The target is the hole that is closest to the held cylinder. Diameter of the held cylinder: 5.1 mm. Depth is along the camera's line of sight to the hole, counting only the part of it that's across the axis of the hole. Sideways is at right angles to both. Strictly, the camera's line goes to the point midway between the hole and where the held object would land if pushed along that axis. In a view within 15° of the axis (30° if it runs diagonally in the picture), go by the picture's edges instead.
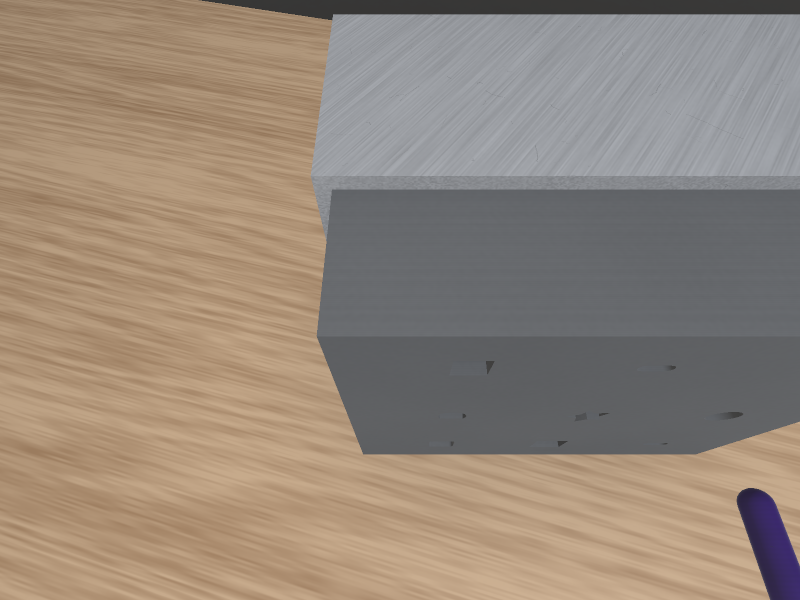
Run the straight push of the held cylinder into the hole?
Yes. It's lined up and straight, so push it straight in.

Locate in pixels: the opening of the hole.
(723, 416)

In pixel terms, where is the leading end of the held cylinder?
(750, 488)

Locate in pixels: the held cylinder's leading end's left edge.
(741, 488)

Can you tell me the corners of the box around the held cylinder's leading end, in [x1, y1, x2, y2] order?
[741, 487, 758, 489]

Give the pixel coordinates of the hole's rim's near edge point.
(722, 412)

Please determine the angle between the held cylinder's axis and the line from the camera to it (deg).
85

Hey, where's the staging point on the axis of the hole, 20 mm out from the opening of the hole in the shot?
(771, 546)

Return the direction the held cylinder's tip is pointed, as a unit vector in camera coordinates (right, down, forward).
[0.00, -0.87, 0.49]

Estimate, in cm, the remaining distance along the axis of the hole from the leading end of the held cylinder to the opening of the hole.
1.18 cm

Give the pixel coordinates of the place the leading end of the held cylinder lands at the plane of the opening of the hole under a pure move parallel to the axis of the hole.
(723, 416)
